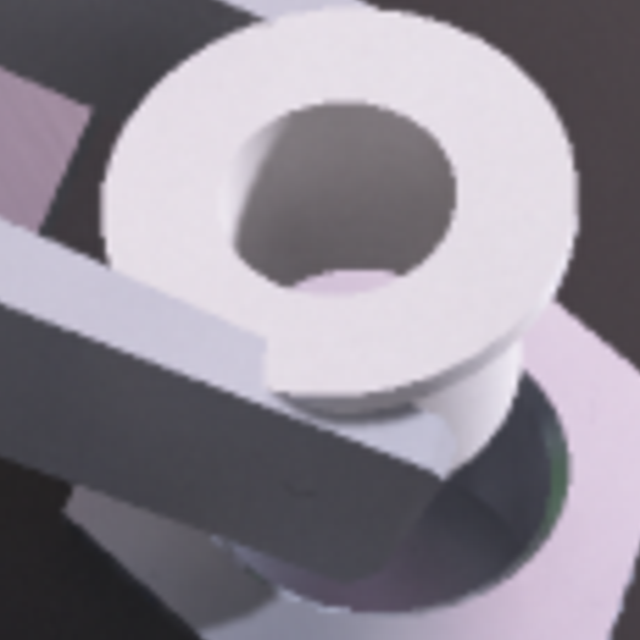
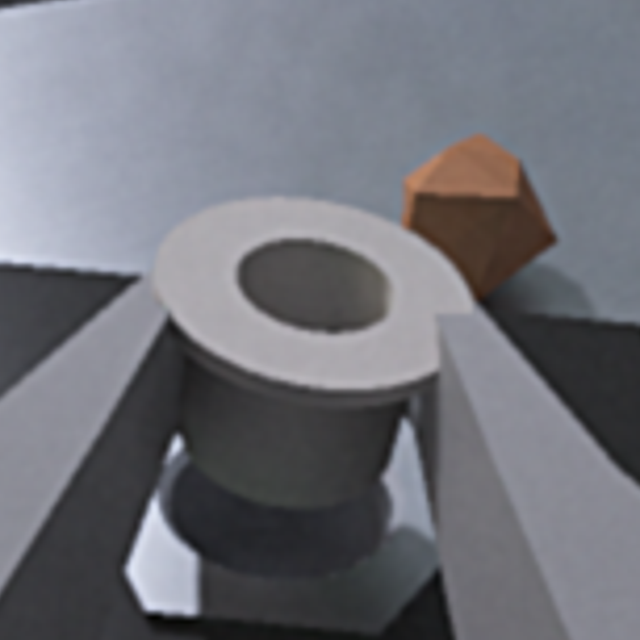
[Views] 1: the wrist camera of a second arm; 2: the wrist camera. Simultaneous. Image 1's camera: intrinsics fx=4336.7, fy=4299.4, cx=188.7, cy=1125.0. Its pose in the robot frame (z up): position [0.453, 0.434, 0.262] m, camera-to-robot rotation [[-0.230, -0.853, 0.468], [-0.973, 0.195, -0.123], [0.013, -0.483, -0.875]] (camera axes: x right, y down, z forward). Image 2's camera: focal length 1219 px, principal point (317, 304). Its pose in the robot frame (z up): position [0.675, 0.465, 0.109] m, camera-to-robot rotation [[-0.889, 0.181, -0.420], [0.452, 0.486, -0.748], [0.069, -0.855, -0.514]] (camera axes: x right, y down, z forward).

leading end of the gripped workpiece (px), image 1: (354, 361)
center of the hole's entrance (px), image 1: (377, 460)
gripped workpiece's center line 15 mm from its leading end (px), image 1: (340, 226)
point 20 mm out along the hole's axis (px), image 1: (393, 269)
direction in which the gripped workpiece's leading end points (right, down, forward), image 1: [0.09, 0.41, 0.91]
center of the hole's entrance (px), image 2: (281, 492)
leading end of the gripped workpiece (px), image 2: (286, 428)
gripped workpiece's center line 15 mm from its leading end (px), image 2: (310, 309)
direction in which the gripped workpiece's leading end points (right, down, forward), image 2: [-0.17, 0.80, 0.58]
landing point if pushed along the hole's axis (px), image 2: (280, 504)
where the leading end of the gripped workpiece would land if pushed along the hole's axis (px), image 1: (347, 454)
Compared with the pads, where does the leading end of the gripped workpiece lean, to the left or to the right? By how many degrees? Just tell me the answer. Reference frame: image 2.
left, 6°
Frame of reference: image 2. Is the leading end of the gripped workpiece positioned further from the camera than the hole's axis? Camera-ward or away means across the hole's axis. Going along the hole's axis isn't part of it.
no
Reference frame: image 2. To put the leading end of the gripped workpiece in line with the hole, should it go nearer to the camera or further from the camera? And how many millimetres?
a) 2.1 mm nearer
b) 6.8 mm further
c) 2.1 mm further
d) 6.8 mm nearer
c
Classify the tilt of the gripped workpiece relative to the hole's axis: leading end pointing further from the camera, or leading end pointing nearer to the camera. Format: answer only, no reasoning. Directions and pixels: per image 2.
further
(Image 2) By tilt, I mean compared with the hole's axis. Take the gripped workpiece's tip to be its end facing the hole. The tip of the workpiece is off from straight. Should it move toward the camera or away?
toward
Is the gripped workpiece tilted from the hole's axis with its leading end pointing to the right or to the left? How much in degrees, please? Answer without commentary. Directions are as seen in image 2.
left, 6°
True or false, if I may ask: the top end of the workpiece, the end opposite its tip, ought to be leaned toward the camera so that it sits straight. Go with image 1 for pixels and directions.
False
